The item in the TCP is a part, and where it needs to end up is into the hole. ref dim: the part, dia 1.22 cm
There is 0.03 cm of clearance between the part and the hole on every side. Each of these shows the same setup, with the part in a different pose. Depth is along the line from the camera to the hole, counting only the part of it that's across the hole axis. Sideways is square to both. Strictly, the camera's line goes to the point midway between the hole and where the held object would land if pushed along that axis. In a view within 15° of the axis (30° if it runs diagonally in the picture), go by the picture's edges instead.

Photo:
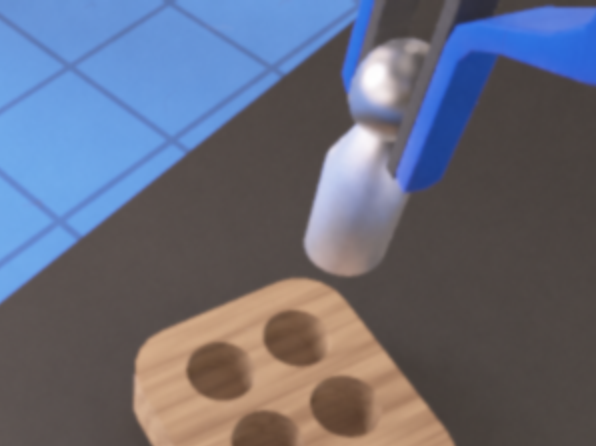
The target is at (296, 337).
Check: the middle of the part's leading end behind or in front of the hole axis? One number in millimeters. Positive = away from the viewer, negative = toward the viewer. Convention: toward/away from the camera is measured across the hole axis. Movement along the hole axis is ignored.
1.1
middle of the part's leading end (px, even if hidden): (344, 246)
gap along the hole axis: 23.9 mm

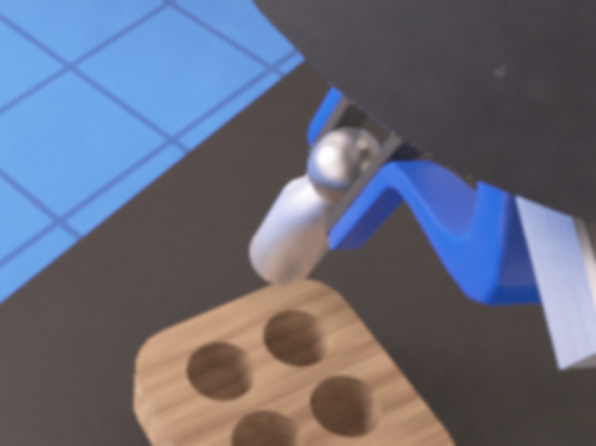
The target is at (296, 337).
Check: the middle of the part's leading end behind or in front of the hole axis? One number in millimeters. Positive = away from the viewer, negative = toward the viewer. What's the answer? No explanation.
12.5
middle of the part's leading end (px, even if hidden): (280, 257)
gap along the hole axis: 5.4 mm

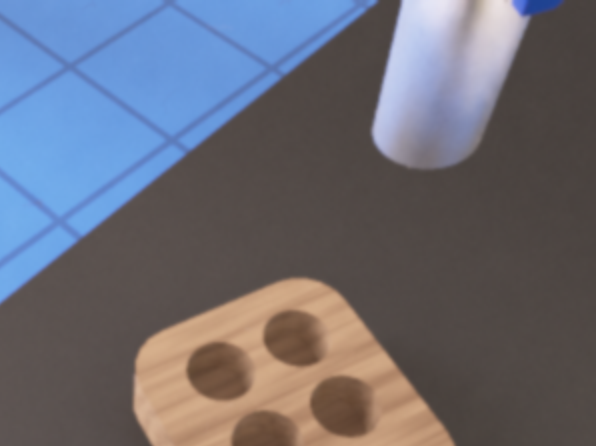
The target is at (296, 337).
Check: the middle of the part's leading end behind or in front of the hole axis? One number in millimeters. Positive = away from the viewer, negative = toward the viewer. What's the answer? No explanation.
-3.1
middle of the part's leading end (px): (425, 134)
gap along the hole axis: 49.0 mm
